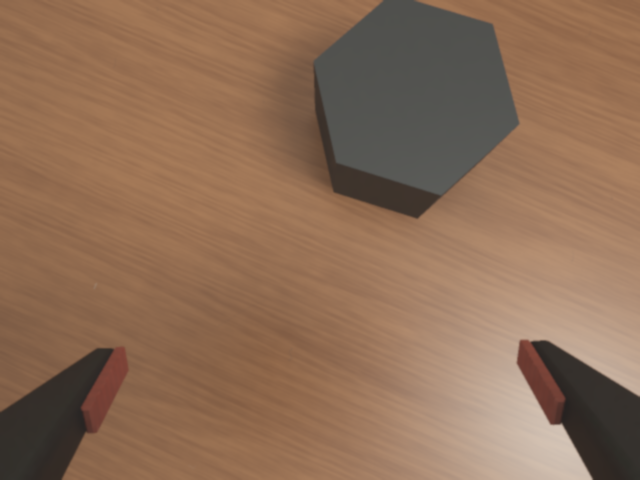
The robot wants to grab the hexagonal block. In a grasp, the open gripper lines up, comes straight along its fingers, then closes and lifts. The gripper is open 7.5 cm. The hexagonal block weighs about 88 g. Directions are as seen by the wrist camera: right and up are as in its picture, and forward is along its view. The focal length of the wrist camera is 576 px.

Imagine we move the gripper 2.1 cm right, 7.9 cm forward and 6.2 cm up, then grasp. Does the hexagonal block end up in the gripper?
Yes.

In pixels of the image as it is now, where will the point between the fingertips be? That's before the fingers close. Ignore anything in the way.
(386, 118)

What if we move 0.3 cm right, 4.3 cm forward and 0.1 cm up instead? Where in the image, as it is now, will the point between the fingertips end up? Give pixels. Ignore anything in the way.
(333, 317)

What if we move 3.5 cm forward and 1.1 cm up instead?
(321, 283)
